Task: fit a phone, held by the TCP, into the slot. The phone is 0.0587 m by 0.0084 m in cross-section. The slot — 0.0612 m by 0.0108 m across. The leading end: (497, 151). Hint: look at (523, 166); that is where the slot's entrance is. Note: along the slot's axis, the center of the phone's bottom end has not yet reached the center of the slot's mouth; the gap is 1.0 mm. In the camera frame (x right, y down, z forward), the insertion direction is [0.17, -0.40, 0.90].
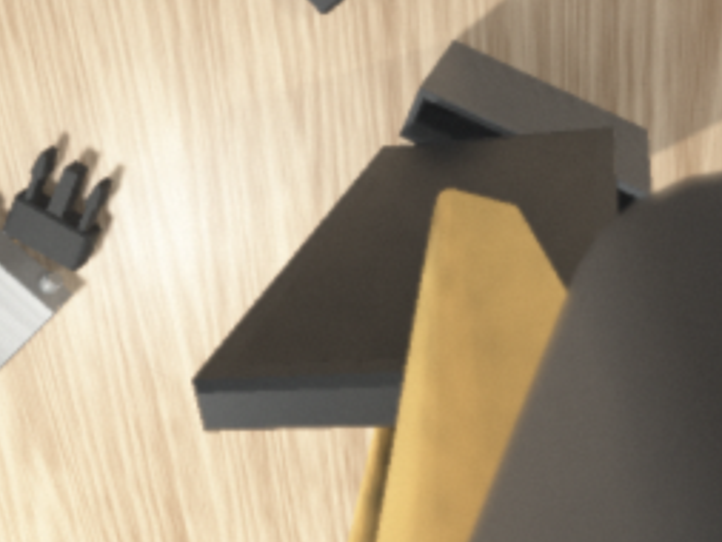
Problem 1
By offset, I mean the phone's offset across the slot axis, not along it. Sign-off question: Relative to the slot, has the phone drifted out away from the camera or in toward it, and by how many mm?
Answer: In toward the camera, 2.2 mm
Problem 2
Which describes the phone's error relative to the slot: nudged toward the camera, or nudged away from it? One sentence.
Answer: It's nudged toward the camera.
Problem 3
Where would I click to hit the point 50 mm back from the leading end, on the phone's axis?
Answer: (470, 220)
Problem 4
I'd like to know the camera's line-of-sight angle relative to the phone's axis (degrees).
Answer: 17.5°
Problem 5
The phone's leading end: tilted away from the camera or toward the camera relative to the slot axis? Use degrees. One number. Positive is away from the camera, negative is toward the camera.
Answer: 3.9
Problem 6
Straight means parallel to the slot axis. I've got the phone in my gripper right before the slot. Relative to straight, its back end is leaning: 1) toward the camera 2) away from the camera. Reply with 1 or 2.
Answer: 1
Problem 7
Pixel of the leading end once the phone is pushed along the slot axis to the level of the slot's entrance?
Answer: (498, 149)
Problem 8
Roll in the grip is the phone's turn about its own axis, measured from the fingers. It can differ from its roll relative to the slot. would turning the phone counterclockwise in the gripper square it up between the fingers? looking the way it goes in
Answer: no
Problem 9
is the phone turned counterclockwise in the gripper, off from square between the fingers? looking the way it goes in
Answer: yes
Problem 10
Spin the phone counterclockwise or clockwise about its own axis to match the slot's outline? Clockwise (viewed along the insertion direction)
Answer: Clockwise
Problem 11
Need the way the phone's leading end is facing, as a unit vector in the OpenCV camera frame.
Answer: [0.15, -0.34, 0.93]
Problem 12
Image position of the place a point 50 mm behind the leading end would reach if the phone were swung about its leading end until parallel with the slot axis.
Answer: (467, 235)
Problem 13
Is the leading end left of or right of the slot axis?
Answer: Left
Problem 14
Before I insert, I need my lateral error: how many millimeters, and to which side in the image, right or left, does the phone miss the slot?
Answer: 7.5 mm, left
